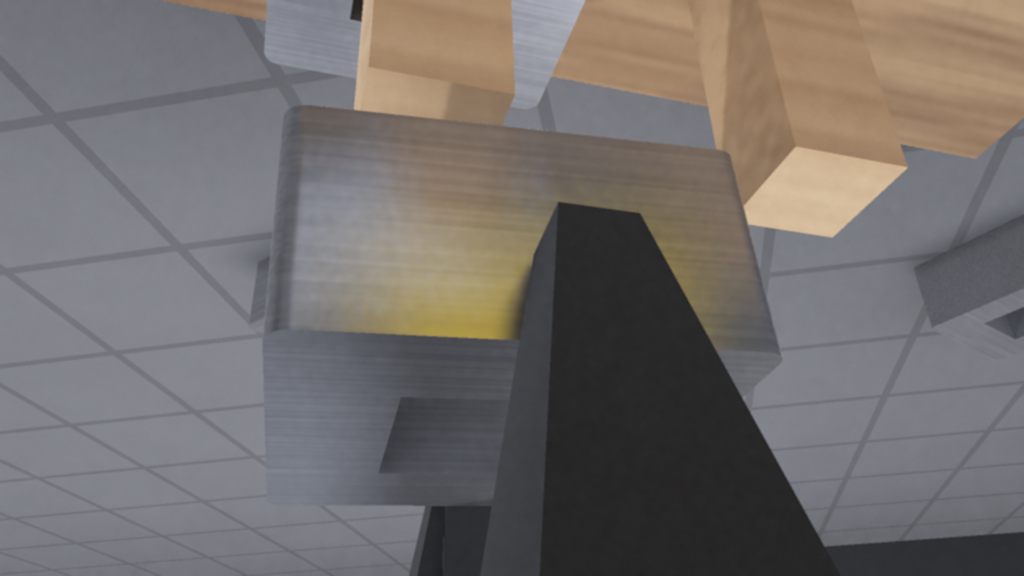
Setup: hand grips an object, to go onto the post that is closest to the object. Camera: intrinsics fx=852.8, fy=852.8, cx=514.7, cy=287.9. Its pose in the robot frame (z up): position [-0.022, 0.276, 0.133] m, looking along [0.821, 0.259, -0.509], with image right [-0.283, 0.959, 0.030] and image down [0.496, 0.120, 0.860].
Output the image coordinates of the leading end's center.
(479, 253)
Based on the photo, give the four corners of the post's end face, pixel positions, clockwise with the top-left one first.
(368, 67), (515, 94), (478, 181), (349, 161)
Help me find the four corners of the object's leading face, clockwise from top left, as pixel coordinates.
(283, 99), (738, 149), (599, 348), (280, 333)
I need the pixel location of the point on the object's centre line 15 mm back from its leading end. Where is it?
(486, 386)
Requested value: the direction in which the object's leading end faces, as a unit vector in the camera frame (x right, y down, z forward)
[-0.07, -0.86, 0.51]
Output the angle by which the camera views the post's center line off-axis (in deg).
49
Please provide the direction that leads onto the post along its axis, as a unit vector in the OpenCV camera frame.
[-0.03, -0.86, 0.51]
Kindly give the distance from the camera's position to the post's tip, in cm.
9.7 cm
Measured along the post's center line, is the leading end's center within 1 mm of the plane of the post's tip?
no
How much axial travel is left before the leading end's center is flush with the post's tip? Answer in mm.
15.4 mm
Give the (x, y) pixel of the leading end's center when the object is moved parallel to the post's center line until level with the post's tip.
(478, 138)
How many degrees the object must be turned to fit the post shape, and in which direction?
3° clockwise
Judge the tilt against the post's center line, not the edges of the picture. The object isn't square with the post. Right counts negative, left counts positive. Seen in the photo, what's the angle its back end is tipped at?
-2°
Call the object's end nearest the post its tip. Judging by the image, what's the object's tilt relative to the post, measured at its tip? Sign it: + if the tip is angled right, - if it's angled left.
-2°
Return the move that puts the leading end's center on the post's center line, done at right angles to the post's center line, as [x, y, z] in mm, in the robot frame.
[-0.2, -5.7, 0.0]
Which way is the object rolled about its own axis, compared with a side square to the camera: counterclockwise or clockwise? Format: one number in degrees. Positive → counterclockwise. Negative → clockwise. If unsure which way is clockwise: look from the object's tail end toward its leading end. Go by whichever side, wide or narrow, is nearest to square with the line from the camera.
-13
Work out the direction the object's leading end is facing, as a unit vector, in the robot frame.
[0.01, -0.04, -1.00]
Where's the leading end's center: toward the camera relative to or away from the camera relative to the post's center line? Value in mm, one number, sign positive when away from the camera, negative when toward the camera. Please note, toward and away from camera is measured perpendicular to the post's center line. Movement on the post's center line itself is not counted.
1.4
